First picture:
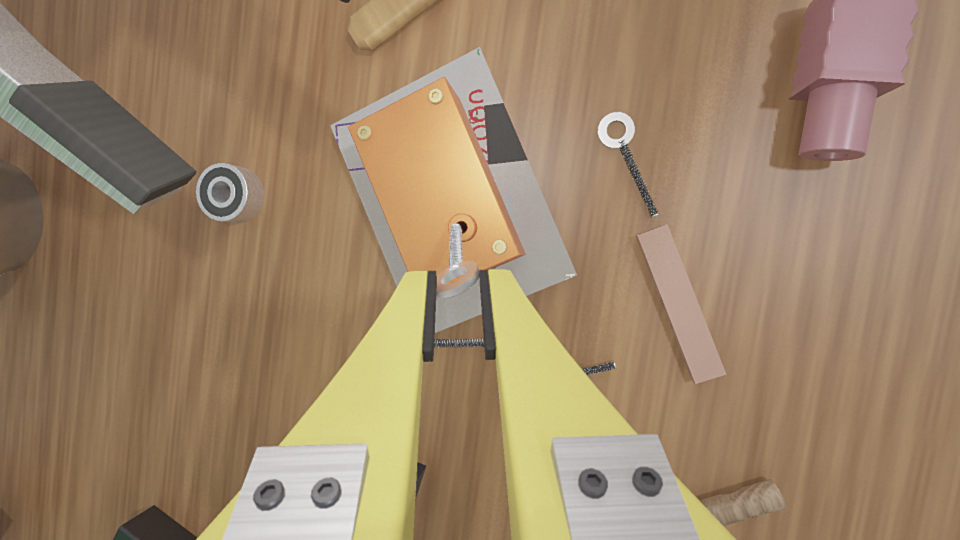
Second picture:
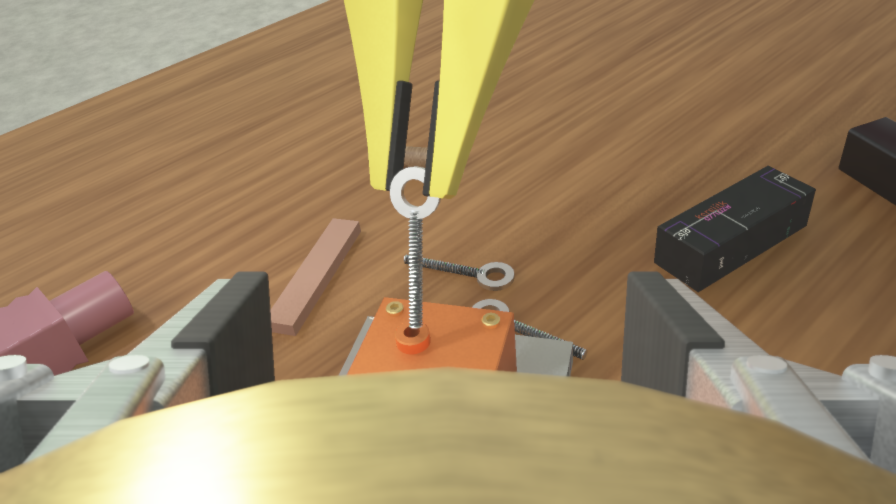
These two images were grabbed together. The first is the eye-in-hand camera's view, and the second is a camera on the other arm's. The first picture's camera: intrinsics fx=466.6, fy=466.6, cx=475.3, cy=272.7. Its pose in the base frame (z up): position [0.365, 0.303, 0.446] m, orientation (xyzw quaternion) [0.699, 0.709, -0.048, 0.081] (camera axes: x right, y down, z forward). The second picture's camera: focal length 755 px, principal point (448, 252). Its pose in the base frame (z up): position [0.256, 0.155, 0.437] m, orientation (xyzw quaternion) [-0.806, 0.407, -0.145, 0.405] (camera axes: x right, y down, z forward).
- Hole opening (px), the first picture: (461, 227)
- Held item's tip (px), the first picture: (455, 228)
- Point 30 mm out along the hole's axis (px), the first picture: (438, 221)
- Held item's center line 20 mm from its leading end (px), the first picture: (455, 252)
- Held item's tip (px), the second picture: (415, 326)
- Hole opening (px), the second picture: (411, 331)
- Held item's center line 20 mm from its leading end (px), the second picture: (415, 256)
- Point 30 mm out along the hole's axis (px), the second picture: (396, 249)
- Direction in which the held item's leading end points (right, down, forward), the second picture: [-0.01, 0.98, 0.22]
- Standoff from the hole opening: 2 mm
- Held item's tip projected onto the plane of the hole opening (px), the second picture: (416, 332)
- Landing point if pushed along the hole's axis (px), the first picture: (457, 228)
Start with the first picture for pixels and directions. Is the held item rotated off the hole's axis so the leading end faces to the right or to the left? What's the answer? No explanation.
Left
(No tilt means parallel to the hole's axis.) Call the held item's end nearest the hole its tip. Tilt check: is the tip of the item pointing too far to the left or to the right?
left
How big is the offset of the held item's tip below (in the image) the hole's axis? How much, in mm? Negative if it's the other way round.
1
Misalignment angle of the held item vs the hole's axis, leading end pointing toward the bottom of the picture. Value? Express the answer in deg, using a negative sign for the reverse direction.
-24
